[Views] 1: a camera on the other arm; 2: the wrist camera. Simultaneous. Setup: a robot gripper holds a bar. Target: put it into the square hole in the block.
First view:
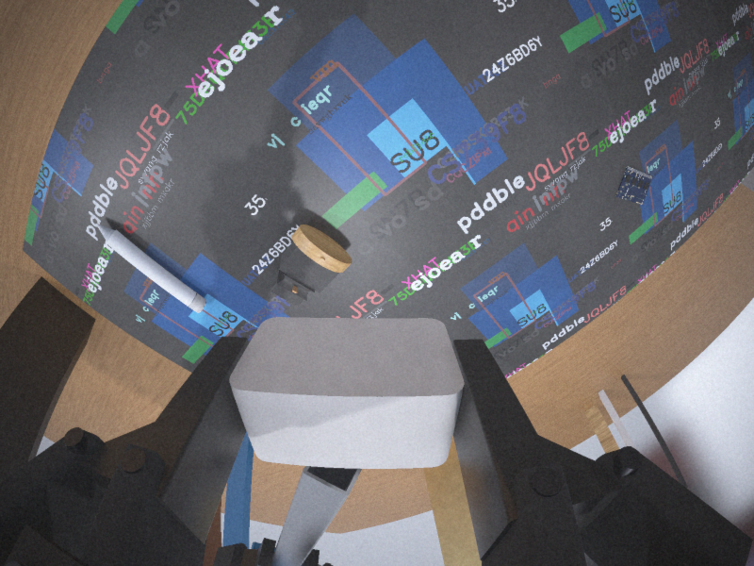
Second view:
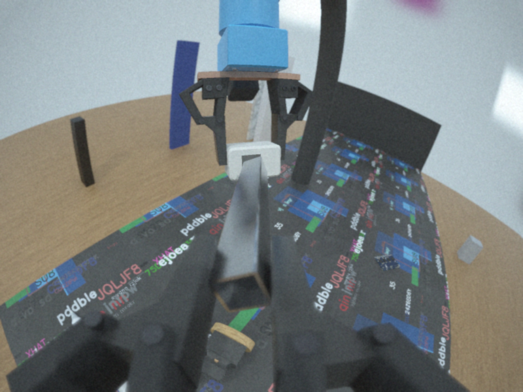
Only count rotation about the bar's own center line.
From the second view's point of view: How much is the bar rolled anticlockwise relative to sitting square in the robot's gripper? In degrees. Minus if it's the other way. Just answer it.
+19
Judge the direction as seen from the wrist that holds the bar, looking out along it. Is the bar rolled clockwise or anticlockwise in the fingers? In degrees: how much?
19° anticlockwise
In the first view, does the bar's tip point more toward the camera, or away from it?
Toward
